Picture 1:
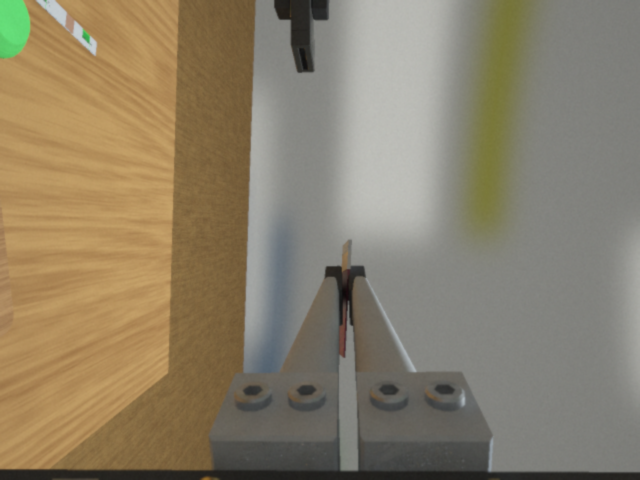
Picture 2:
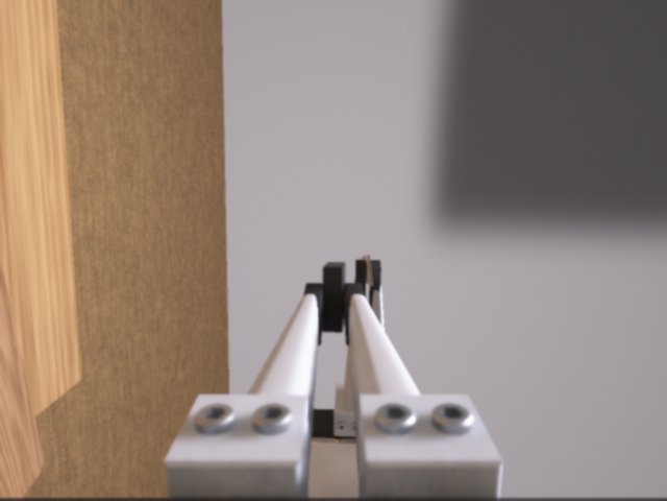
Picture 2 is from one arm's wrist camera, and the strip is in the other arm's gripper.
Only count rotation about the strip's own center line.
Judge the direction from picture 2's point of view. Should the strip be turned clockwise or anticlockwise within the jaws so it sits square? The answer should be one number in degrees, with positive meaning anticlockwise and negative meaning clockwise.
-7
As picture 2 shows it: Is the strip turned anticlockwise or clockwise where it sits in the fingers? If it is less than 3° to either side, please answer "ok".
Anticlockwise
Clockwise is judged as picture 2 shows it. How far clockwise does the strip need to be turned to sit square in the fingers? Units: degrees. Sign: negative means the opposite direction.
+7
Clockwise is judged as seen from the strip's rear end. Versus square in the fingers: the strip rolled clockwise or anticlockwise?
Clockwise
